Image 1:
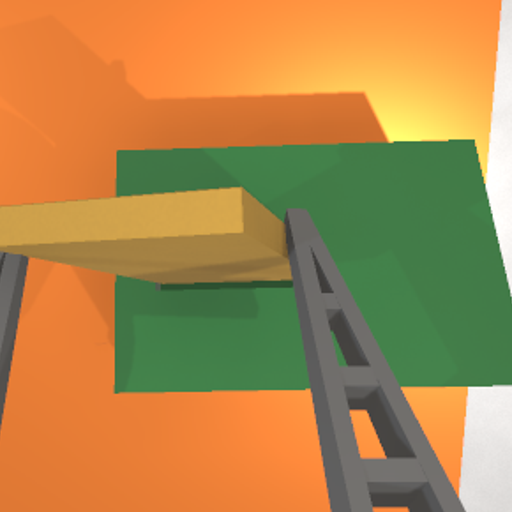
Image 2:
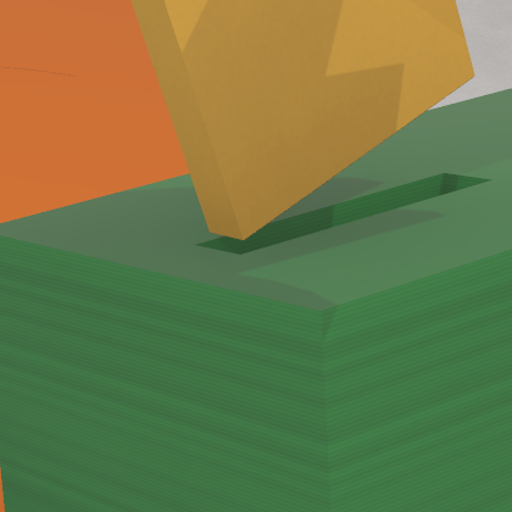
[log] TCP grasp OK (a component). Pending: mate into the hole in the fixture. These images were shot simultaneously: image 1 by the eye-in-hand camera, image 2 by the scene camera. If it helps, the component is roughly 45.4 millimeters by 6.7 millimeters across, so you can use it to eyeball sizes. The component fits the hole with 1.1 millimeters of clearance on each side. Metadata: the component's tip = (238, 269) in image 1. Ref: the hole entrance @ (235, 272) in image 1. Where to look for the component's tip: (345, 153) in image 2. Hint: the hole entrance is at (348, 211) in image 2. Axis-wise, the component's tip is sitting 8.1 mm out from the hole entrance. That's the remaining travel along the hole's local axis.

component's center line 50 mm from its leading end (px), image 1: (181, 248)
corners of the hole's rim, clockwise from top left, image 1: (154, 259), (315, 254), (319, 286), (155, 290)
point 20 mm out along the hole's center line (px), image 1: (240, 264)
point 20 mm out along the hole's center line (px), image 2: (341, 66)
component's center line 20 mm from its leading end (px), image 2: (306, 21)
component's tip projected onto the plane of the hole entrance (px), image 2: (348, 211)
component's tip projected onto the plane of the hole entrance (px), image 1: (236, 272)
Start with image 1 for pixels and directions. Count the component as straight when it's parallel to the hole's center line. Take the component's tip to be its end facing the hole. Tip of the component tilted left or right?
Right
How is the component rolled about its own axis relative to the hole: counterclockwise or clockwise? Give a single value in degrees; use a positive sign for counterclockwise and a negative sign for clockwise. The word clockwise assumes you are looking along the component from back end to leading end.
-1
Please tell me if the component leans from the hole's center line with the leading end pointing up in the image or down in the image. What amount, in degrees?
up, 1 degree
